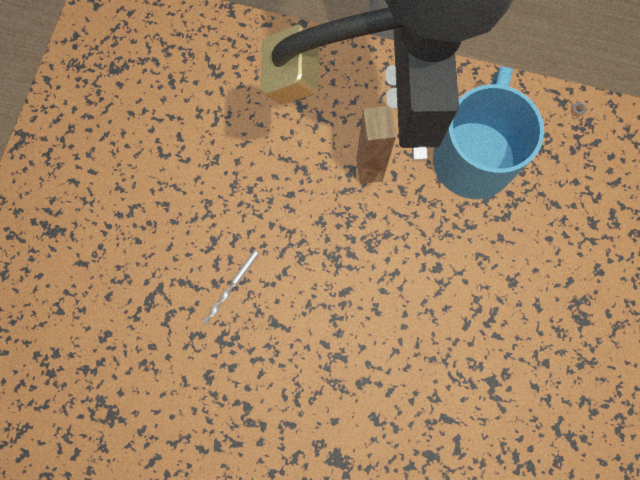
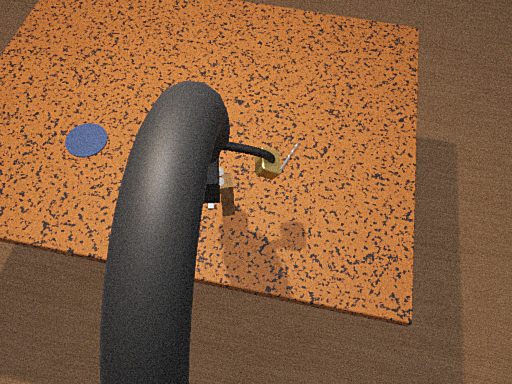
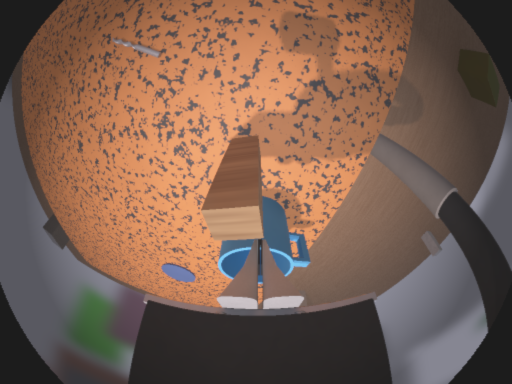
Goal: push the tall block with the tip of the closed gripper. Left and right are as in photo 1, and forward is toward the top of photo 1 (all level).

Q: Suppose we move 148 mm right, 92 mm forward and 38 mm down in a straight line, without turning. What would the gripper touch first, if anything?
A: Nothing
